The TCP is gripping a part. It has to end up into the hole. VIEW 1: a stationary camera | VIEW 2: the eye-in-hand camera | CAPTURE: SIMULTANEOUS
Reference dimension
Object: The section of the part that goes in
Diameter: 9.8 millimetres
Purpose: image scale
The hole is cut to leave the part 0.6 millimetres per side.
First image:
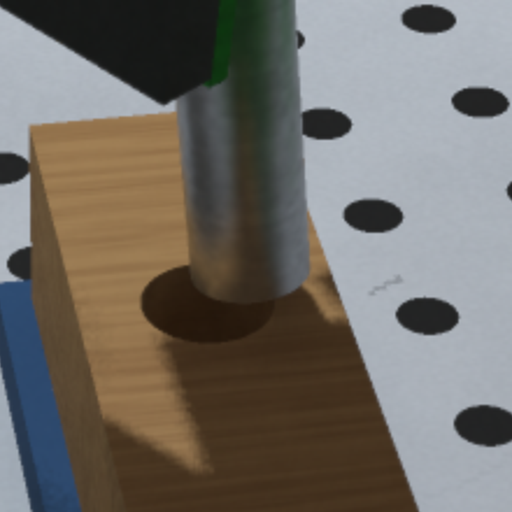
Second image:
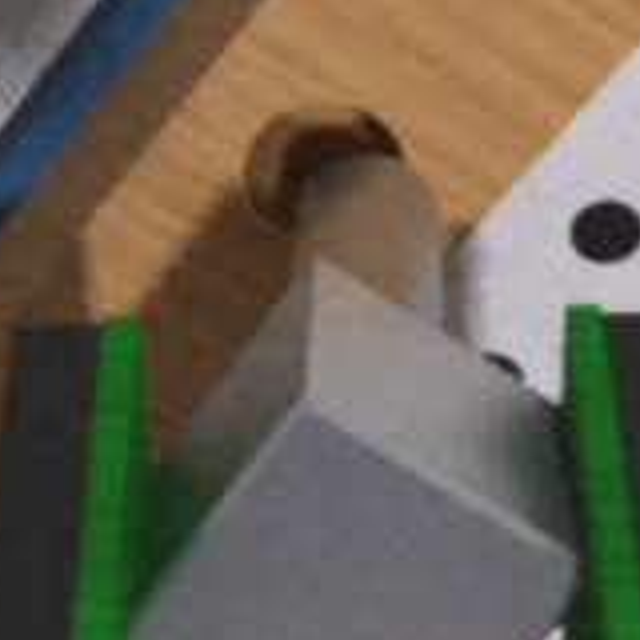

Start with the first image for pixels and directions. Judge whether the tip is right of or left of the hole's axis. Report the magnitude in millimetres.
Right, 3.4 mm

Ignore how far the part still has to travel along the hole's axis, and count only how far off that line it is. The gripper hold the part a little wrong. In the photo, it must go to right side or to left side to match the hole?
Left side

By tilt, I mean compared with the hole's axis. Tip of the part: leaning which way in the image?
Right

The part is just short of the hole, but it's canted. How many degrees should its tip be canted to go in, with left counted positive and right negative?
+6°

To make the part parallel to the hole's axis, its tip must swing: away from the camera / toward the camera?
Away

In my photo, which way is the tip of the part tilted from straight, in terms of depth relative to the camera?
Toward the camera

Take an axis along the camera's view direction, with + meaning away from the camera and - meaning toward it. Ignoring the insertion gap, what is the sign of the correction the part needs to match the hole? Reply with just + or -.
-

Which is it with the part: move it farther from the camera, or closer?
Move it closer to the camera, 0.8 mm.
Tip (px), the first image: (250, 270)
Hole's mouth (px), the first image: (207, 302)
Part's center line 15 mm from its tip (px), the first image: (238, 108)
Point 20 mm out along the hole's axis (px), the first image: (214, 93)
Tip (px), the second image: (367, 220)
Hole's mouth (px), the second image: (325, 173)
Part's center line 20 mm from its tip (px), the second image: (362, 362)
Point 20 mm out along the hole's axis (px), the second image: (322, 340)
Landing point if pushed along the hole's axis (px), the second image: (366, 199)
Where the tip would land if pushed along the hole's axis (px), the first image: (249, 298)
